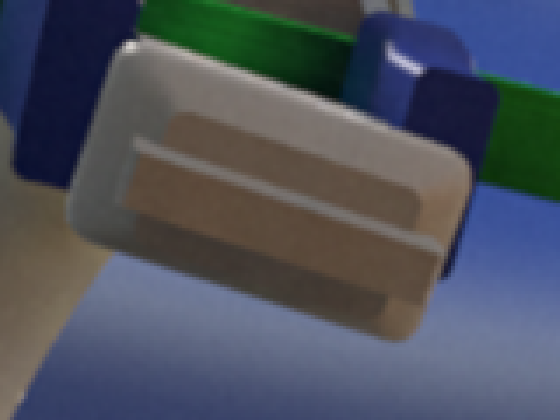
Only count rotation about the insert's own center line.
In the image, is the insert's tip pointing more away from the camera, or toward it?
Toward
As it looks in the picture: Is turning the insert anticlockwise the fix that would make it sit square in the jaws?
Yes
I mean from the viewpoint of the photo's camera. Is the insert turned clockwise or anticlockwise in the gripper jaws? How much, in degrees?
Clockwise, 4.7°
